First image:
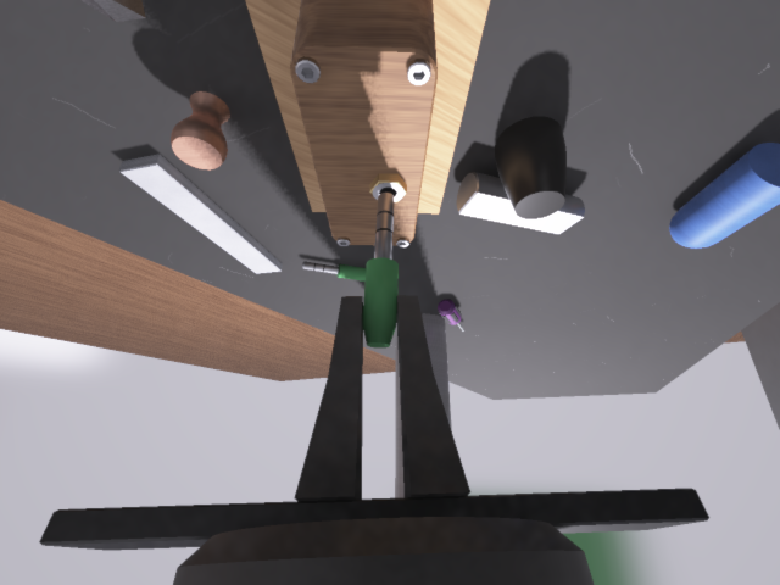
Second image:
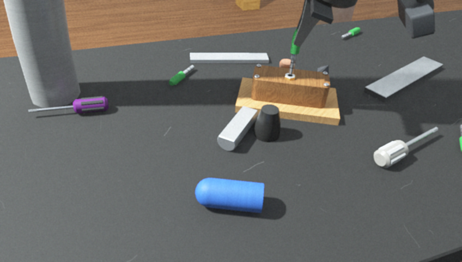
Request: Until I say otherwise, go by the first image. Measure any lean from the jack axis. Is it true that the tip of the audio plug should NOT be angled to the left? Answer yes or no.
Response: no
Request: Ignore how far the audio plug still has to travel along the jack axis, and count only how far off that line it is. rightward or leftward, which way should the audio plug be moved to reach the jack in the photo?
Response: rightward
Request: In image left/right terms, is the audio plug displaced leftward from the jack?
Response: Yes
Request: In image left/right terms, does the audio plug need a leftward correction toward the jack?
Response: No
